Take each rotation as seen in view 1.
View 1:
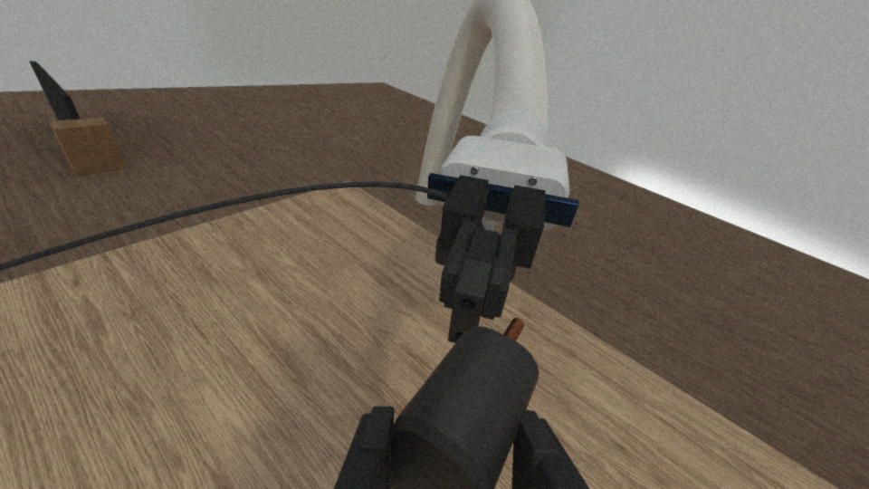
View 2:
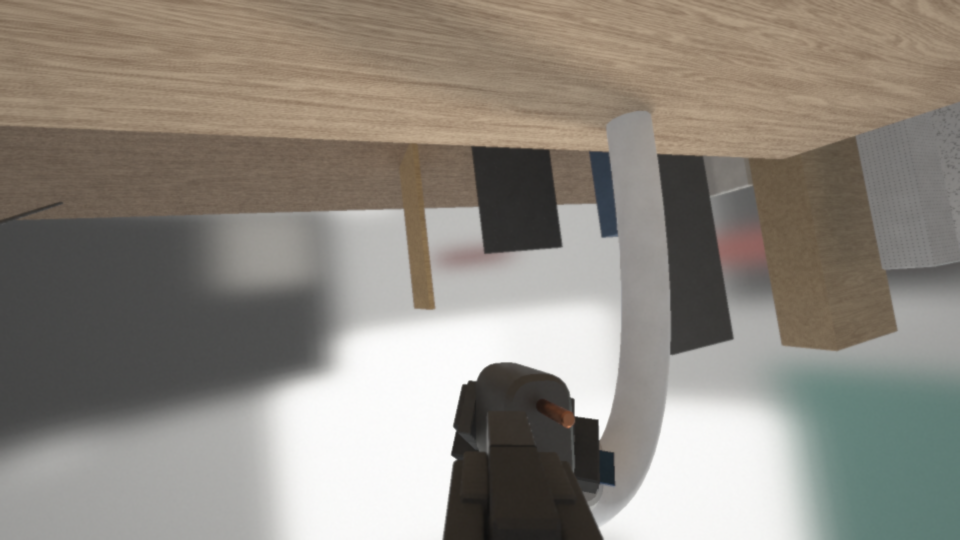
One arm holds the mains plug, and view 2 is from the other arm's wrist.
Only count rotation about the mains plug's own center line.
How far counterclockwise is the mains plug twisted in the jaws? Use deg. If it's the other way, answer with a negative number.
-6
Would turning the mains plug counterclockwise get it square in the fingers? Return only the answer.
Yes
